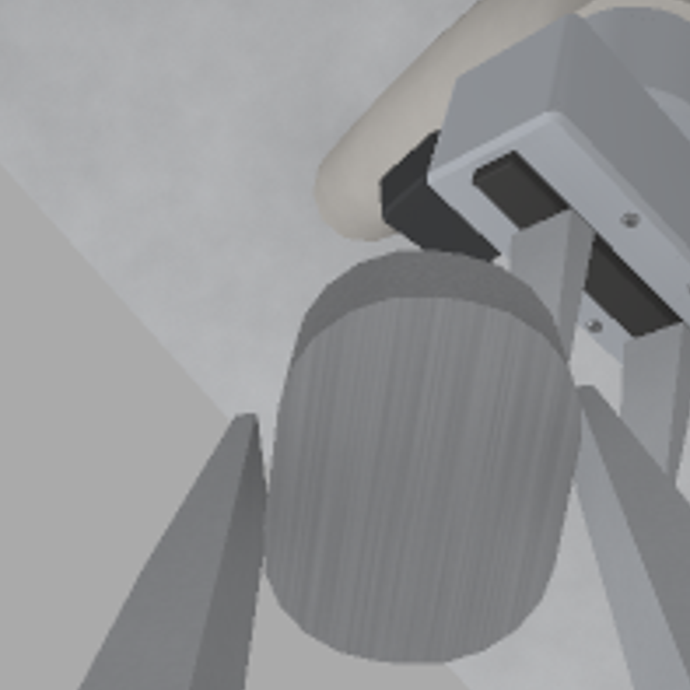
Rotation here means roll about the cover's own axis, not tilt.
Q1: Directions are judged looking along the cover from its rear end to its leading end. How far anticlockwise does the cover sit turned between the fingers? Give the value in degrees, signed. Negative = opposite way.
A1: -12
